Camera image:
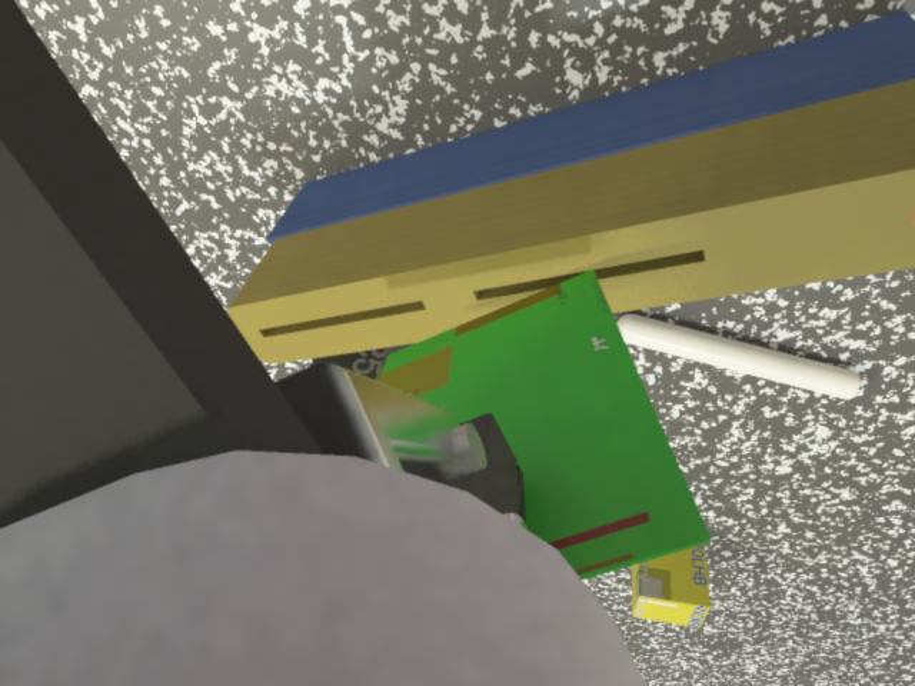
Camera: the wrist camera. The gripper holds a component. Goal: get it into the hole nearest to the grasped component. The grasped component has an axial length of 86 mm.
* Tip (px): x=487, y=315
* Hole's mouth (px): x=581, y=277
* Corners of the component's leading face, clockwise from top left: x=393, y=352, x=587, y=271, x=588, y=274, x=394, y=355
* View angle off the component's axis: 23°
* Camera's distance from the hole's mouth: 15.4 cm
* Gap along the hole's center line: 12.7 mm
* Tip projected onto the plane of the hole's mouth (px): x=495, y=282
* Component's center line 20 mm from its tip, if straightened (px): x=472, y=376
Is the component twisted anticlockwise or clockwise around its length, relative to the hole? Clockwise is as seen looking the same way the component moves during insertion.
Anticlockwise
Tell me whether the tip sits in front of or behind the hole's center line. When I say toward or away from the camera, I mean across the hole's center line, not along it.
Behind
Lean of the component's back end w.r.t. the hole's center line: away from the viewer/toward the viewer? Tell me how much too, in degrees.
Toward, 20°
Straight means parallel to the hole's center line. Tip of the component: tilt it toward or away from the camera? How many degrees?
Toward, 20°
